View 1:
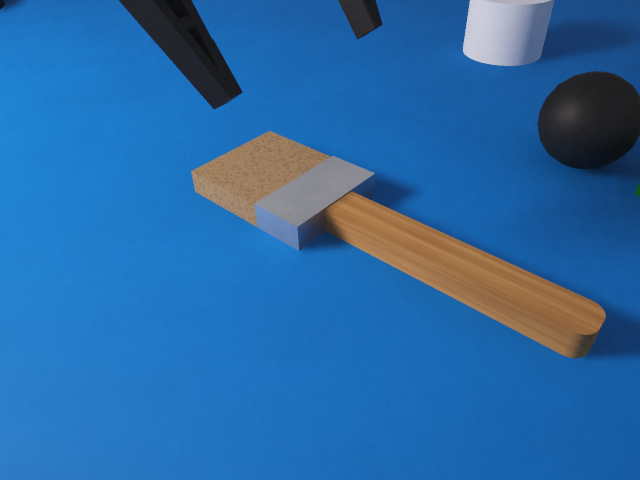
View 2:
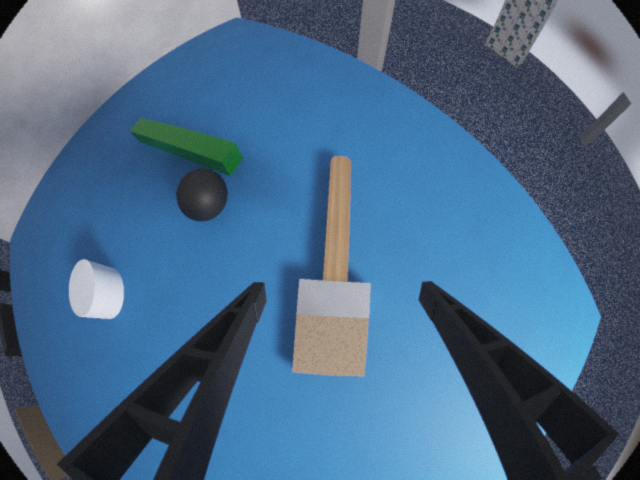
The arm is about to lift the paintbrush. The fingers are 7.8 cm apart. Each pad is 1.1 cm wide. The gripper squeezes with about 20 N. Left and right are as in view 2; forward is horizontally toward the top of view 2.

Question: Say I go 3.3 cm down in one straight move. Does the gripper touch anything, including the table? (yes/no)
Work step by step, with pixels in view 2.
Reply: Path of the gripper's tip: [345, 293] to [340, 296]
Height above the table: 7.1 cm to 3.9 cm
Nothing is in the way.
Answer: no
